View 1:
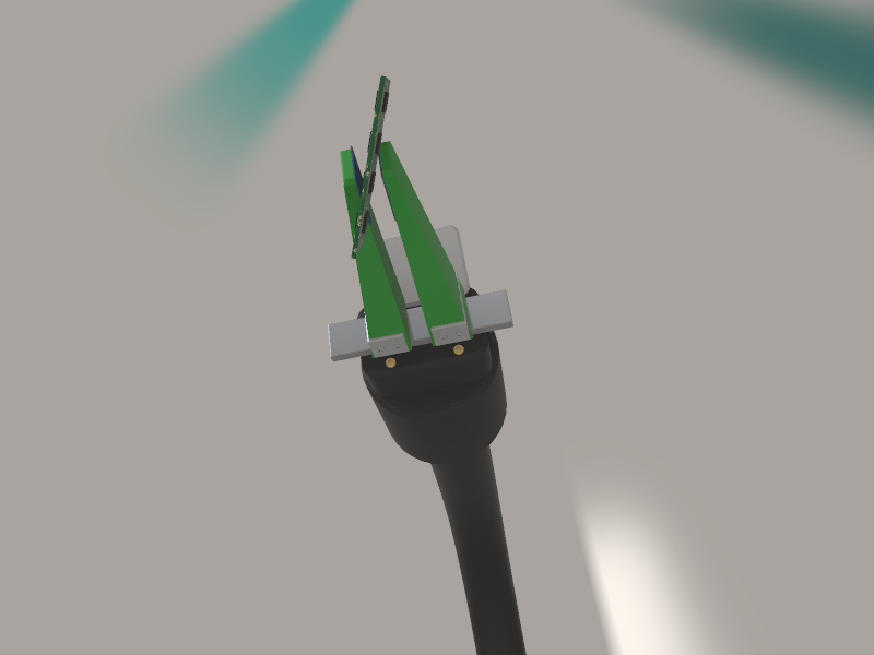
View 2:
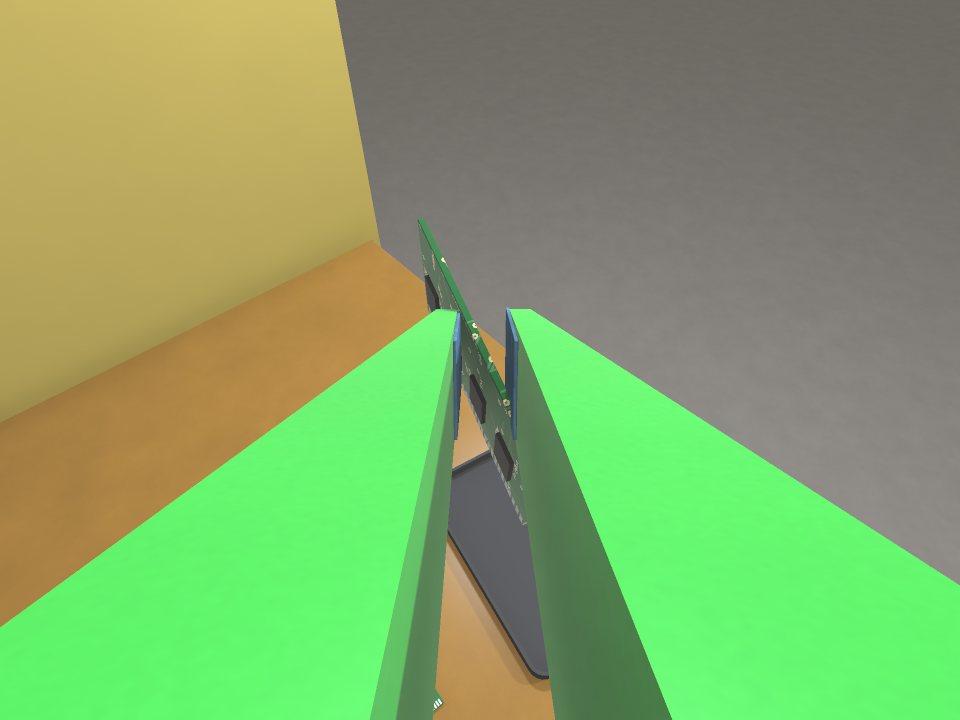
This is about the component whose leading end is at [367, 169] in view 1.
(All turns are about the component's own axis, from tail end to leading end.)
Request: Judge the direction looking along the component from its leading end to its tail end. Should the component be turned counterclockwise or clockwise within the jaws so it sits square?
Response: Counterclockwise

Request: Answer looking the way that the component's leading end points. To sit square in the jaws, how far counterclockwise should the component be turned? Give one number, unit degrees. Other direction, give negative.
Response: -22

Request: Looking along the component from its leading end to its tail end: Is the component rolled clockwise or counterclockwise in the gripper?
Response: Clockwise

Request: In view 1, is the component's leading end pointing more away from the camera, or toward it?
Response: Toward
